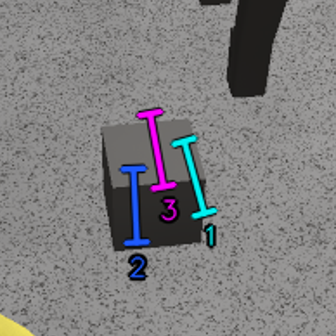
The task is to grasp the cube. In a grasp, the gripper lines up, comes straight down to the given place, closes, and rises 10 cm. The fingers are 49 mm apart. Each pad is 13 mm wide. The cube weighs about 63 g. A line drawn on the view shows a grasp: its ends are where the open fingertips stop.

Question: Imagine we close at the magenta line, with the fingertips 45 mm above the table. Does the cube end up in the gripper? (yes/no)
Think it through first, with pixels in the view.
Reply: Open fingertips: (150, 113) and (163, 186)
Way in: clear.
Between the pads: nothing. They close 3 mm short of it.
Answer: no
